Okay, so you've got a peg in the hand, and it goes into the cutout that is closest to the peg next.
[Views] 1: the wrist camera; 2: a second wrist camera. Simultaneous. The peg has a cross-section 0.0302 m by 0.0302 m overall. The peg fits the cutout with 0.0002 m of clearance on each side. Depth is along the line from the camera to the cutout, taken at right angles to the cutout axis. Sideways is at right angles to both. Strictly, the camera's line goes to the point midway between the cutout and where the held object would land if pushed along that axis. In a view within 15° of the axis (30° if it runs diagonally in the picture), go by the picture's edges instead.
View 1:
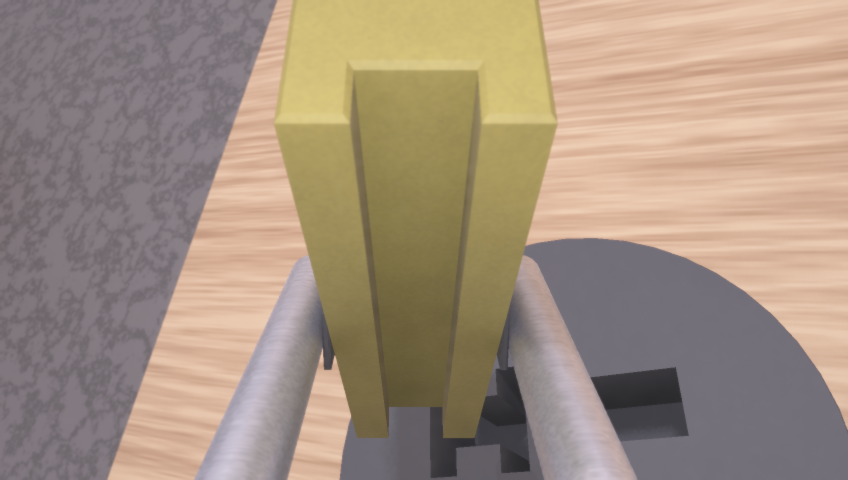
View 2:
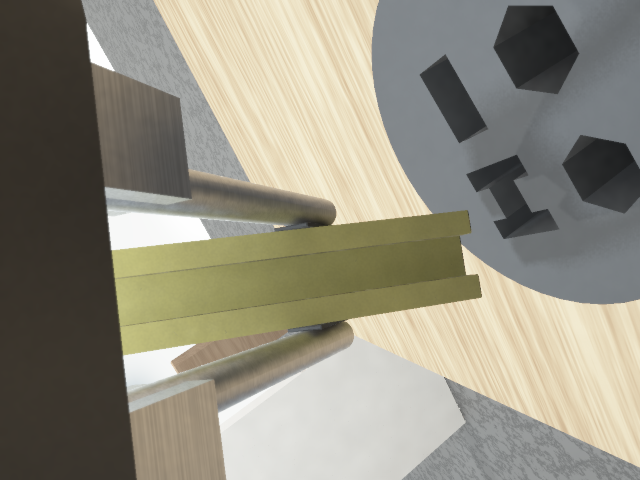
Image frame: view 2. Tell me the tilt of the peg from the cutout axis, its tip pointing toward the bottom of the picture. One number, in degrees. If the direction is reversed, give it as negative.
25.2
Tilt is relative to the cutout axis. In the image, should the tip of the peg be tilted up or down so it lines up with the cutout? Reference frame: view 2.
up
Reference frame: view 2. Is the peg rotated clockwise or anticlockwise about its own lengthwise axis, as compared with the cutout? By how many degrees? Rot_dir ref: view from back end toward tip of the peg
anticlockwise, 1.1 deg
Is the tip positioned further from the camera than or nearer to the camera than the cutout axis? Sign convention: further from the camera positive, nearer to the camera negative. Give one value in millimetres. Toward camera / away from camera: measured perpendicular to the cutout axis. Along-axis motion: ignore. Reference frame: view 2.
6.1
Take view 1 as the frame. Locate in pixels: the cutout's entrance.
(476, 421)
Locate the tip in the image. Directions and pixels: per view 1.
(415, 382)
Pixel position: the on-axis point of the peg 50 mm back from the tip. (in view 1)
(415, 296)
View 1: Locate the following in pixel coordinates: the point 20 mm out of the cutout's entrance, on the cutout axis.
(451, 406)
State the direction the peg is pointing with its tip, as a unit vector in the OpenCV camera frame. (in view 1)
[0.00, 0.54, 0.84]
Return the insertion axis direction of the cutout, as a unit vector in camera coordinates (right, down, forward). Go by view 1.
[0.42, 0.43, 0.80]
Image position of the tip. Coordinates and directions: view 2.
(454, 256)
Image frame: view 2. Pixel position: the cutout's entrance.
(509, 200)
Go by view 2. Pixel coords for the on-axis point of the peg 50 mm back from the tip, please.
(324, 274)
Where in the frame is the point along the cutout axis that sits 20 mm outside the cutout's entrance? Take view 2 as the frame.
(472, 226)
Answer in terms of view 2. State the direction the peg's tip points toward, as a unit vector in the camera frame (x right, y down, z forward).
[0.96, -0.11, 0.26]
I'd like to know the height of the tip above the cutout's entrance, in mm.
30.2 mm
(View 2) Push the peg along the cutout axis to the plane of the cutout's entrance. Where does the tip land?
(509, 215)
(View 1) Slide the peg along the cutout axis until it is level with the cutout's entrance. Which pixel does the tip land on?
(457, 407)
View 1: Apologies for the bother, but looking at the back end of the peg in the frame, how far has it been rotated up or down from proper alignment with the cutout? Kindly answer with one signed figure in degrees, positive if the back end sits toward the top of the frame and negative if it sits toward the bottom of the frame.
+17.3°
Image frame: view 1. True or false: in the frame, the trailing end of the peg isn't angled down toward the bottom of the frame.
True
